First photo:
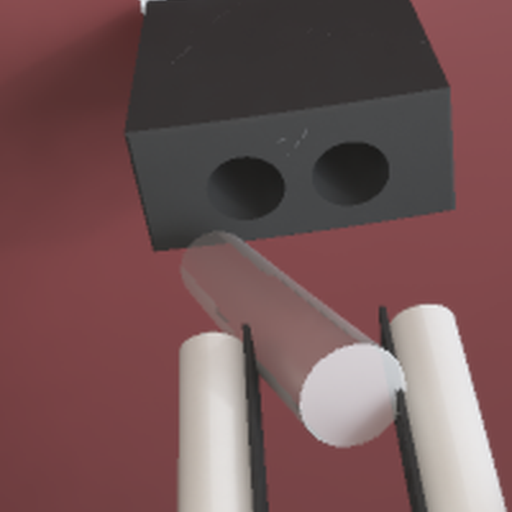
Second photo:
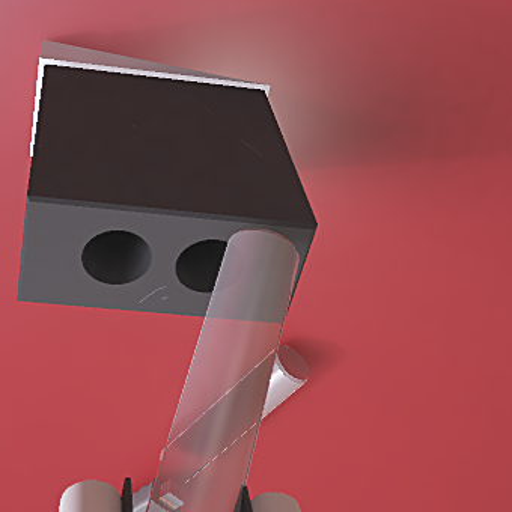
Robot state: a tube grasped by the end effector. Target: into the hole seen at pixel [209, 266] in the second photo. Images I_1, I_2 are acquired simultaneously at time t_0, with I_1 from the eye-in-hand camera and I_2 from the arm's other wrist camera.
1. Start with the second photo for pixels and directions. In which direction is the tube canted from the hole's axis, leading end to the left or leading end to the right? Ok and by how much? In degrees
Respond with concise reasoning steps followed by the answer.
Leading end at [264, 247]
30 mm back along its center line: [224, 392]
If it were straight, that would be at [299, 368]
The difference has a component of 78.5 px to the left
At about 6.14 px/mm, that's 78.5 / 6.14 = 12.8 mm
Its tail end leans asin(12.8 / 30) = 25° that way, so its leading end points to the right
Answer: 25° right
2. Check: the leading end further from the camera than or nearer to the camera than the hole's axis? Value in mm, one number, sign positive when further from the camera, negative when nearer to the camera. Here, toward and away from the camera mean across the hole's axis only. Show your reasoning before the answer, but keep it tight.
The second photo: leading end at [264, 247], hole at [209, 266]
The first photo: leading end at [215, 266], hole at [245, 189]
Let g be the gap along the axis, d the offset away from the second photo's camera, and s the offset to the right in the second photo
s ≈ 11.4 mm
In the second photo it looks -1.8 mm out along the axis: 0.66 g + 0.75 d - 0.04 s = -1.8
In the first photo it looks 14.1 mm out along the axis: 0.58 g - 0.72 d + 0.39 s = 14.1
Solving: g = 6.9 mm, d = -7.9 mm
Answer: -7.9
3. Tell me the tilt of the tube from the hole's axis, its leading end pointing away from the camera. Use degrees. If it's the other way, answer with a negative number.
-14
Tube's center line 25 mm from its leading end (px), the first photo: [254, 304]
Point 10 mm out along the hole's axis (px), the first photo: [247, 221]
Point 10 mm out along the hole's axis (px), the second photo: [216, 300]
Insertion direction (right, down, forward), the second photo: [-0.03, -0.52, 0.85]
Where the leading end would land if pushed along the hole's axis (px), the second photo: [258, 225]
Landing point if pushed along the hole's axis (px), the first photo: [215, 243]
